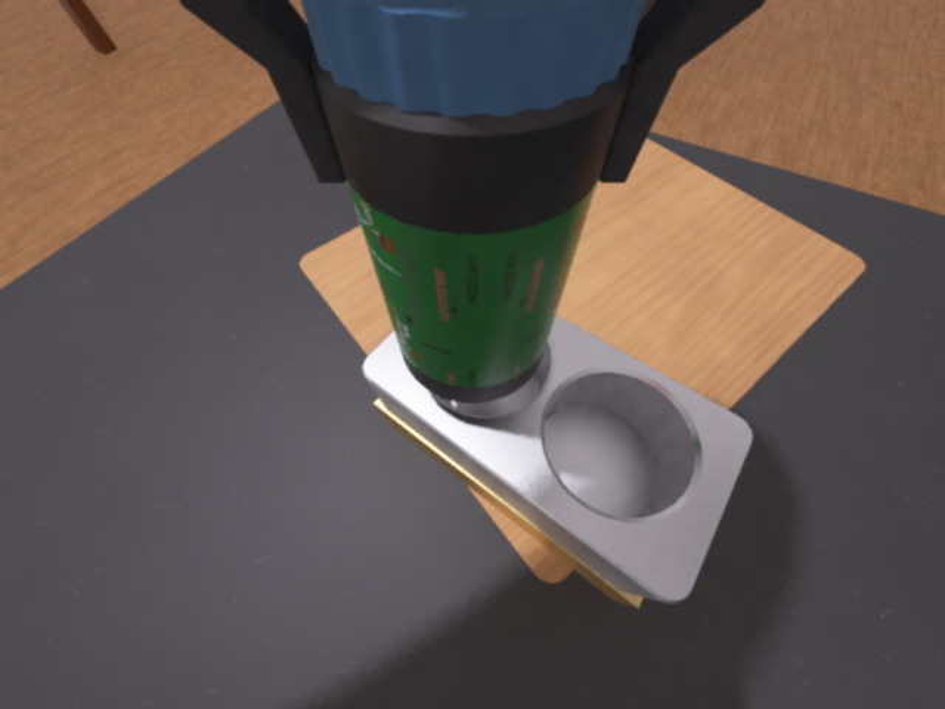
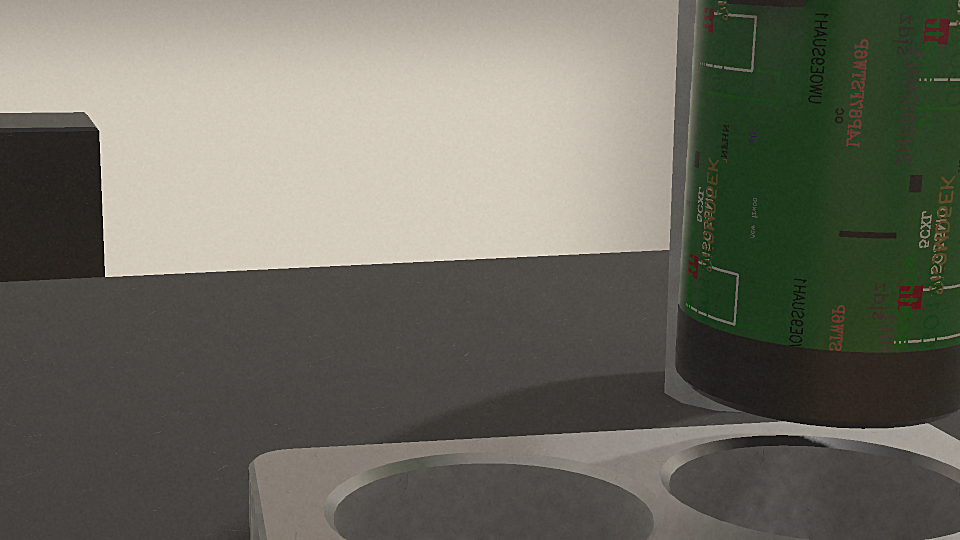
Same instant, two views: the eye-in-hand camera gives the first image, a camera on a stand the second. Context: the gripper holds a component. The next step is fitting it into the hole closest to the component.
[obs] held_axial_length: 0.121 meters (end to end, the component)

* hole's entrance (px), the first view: (486, 352)
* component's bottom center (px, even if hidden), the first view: (472, 339)
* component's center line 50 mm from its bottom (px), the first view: (472, 256)
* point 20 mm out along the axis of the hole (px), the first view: (486, 330)
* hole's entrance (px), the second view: (821, 483)
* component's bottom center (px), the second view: (820, 382)
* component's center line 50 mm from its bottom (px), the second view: (840, 155)
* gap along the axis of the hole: 20.3 mm
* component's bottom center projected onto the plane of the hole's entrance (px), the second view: (815, 471)
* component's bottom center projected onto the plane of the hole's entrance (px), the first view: (473, 360)
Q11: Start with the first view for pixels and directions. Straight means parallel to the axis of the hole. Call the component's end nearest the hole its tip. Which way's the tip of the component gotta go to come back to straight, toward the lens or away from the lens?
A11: Away
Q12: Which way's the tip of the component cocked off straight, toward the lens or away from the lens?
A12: Toward
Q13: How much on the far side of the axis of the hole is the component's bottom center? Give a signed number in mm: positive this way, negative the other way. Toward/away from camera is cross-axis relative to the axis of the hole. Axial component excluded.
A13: -4.7
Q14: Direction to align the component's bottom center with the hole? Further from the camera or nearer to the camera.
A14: further
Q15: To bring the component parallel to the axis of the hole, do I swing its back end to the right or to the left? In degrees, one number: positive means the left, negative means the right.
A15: +1
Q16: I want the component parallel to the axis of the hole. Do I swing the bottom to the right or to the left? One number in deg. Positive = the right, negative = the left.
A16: +1
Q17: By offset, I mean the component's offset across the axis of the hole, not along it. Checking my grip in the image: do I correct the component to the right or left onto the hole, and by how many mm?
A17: Right, 6.4 mm
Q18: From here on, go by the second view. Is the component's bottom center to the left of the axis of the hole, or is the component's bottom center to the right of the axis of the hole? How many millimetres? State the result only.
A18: left, 1.4 mm
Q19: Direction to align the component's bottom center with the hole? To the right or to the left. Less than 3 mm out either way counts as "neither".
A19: neither
